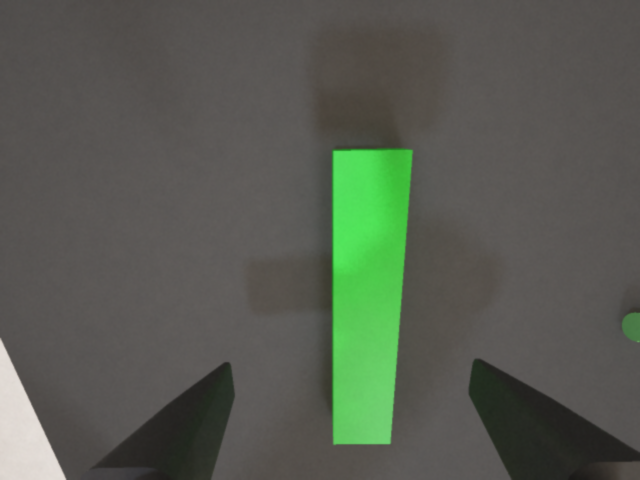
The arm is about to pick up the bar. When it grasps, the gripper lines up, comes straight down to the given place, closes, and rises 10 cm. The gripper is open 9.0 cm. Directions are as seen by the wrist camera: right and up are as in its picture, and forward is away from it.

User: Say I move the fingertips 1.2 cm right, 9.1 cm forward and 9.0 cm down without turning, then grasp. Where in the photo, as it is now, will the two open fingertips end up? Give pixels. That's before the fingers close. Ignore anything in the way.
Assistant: (289, 452) and (423, 451)

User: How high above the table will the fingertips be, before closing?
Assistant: 0.9 cm

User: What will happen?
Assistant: The fingers miss it, and close on air.

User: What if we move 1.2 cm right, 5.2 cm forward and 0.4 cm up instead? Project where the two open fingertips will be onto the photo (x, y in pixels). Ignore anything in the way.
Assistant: (281, 329) and (446, 326)

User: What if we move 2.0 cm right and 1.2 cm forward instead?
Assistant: (289, 366) and (505, 363)

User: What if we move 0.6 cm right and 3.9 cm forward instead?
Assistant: (266, 344) and (445, 342)

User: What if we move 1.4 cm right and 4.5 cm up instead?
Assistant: (269, 260) and (506, 256)

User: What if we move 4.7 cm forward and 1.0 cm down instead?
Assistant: (257, 359) and (427, 357)

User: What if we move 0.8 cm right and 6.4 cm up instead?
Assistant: (254, 210) and (491, 205)

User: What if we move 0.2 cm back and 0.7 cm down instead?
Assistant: (231, 400) and (472, 397)
